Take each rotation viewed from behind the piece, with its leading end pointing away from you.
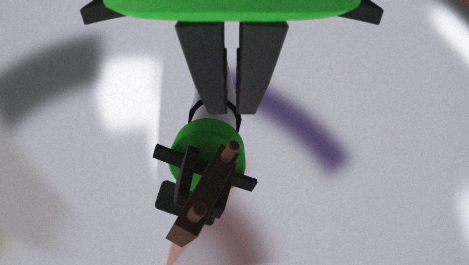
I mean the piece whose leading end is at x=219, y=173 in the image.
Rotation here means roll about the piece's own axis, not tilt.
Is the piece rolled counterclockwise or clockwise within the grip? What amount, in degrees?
counterclockwise, 13 deg
